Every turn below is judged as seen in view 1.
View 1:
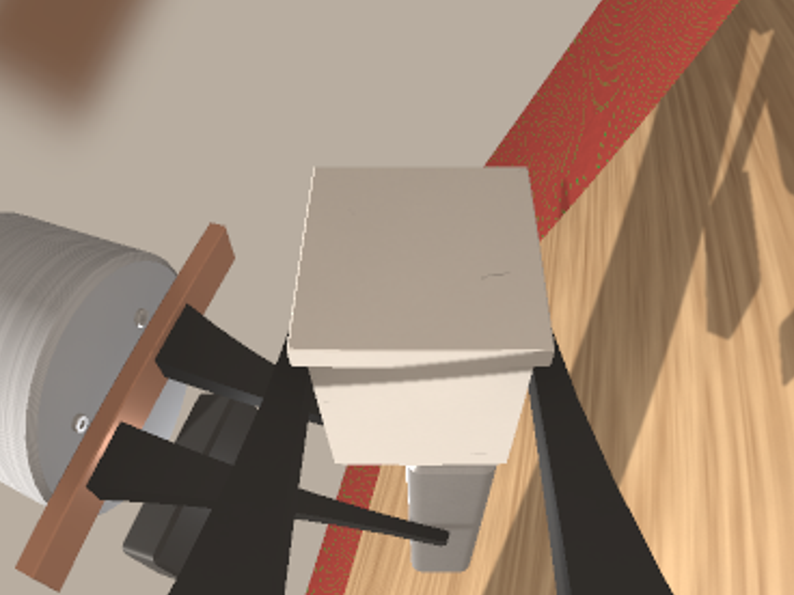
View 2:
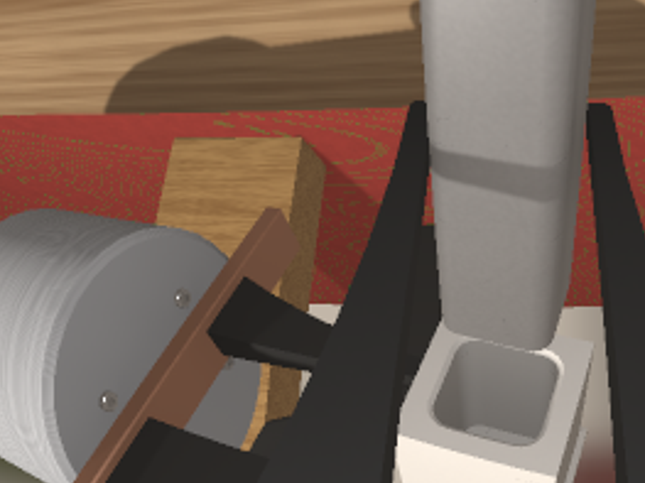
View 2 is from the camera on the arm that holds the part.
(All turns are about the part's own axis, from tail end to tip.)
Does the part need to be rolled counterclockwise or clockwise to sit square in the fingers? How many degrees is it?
clockwise, 15 degrees
